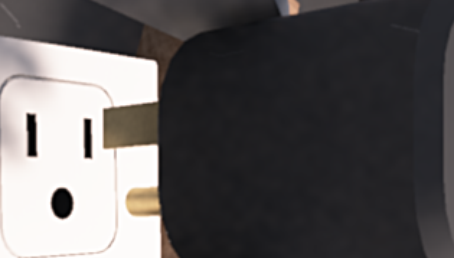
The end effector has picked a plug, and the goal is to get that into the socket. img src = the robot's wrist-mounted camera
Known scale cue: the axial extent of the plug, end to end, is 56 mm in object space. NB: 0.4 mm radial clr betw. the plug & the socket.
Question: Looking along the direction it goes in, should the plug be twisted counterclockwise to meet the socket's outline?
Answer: Yes.

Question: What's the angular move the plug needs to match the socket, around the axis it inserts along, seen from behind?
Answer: 1.9 degrees counterclockwise

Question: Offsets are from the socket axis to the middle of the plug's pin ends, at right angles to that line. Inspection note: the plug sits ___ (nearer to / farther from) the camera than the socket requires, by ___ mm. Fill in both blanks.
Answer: Farther from, 2.1 mm

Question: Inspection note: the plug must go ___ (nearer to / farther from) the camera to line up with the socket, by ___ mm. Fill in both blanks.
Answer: Nearer to, 2.1 mm
